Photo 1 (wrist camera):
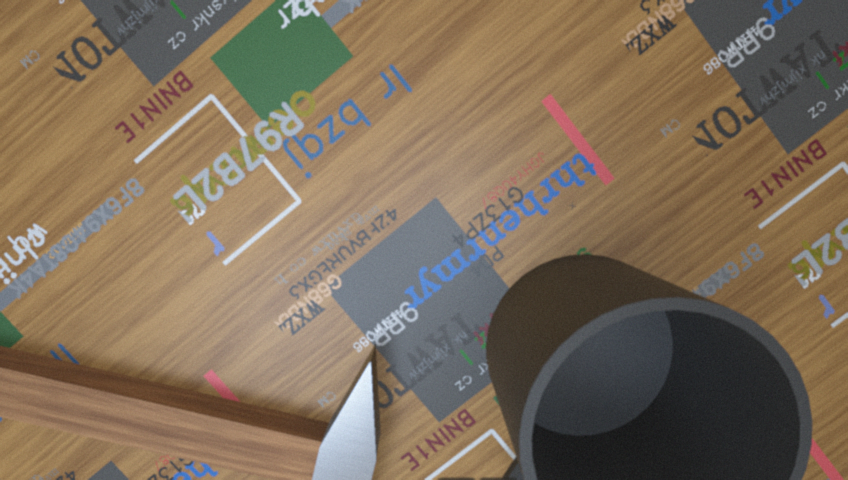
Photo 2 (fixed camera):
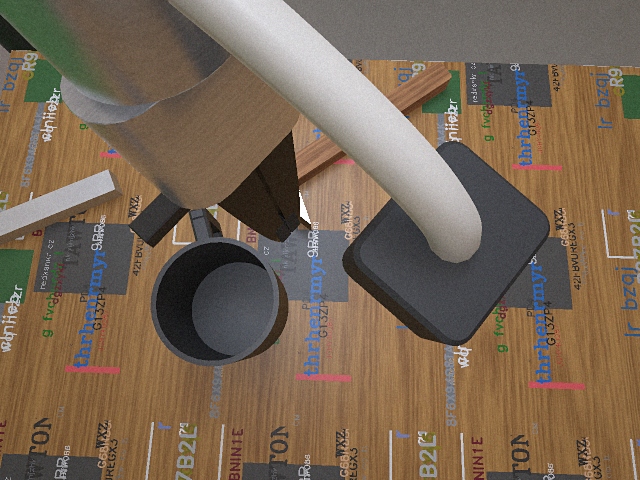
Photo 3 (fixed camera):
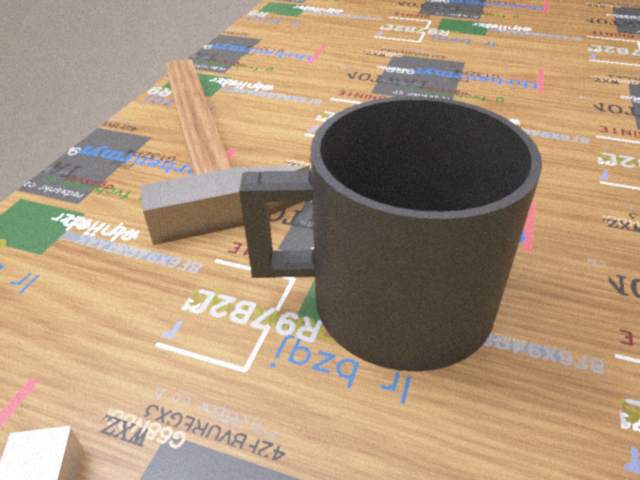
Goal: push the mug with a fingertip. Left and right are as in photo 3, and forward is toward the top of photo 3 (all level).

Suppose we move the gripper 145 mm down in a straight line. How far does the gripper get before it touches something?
About 94 mm
